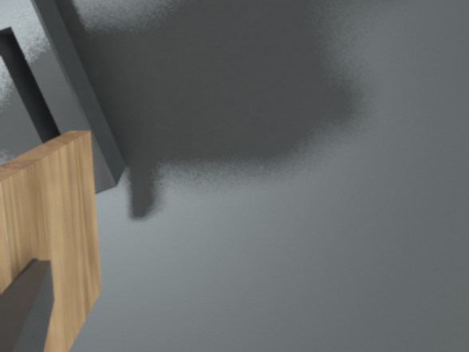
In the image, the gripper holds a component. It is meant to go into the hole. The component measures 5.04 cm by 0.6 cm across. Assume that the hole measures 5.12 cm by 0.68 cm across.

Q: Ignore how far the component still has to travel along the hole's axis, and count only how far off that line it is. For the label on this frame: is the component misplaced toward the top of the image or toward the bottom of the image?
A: Bottom
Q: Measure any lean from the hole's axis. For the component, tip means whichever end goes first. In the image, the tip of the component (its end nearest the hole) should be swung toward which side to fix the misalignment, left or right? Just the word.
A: left
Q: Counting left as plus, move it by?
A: 16.7 mm
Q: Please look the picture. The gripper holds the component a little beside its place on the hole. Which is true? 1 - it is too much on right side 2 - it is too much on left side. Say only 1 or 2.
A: 1
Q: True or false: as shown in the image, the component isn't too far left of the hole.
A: True
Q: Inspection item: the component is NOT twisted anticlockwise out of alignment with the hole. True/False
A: True
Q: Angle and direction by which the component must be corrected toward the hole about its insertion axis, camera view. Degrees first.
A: 20° counterclockwise
